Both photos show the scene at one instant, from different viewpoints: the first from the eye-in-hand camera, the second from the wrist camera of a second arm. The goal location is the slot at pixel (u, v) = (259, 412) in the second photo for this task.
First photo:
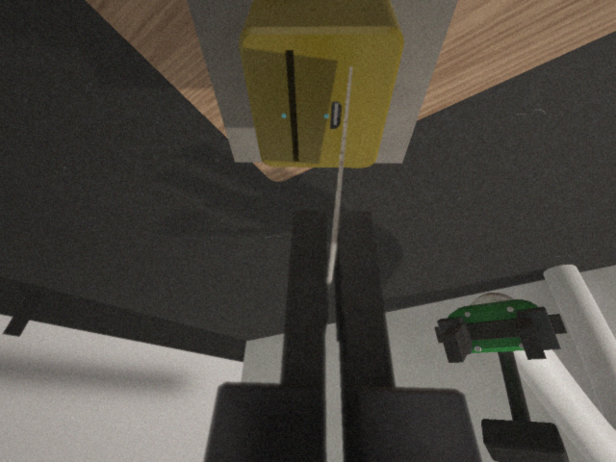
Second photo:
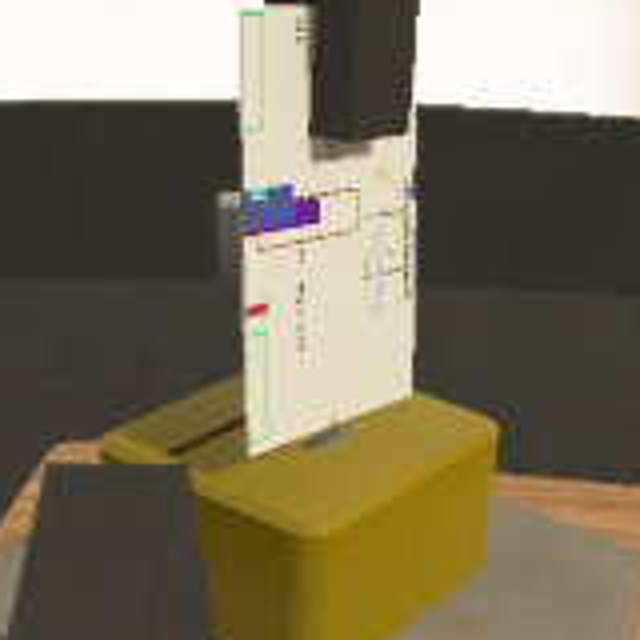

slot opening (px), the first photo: (293, 115)
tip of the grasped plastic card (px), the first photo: (344, 129)
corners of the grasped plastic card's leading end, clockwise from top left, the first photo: (349, 70), (351, 70), (340, 172), (338, 172)
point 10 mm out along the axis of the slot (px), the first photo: (292, 128)
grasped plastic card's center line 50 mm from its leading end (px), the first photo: (336, 207)
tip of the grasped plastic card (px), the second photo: (335, 423)
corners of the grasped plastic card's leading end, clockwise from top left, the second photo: (251, 455), (405, 396), (408, 396), (254, 456)
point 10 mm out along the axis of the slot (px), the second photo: (259, 371)
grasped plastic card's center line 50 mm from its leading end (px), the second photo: (334, 185)
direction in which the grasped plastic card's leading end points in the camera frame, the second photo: [0.00, 0.91, 0.41]
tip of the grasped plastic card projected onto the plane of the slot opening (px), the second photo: (334, 448)
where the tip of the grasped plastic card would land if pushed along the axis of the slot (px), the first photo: (343, 121)

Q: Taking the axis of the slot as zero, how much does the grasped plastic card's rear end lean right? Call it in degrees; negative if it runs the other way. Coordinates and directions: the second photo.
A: -2

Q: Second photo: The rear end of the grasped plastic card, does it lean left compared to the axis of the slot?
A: yes

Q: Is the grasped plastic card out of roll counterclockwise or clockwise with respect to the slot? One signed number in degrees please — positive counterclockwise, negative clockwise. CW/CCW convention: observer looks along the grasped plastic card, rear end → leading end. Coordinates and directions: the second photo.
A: 0

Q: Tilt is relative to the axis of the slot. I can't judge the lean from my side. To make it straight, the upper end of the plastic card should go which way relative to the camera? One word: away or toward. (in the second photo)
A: toward

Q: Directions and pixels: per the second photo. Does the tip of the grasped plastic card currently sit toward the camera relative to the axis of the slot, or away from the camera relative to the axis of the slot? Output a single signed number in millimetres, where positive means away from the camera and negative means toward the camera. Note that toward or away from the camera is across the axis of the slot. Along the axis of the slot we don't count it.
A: -17

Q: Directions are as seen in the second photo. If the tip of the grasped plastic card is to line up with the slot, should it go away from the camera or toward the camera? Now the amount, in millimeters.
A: away, 17 mm
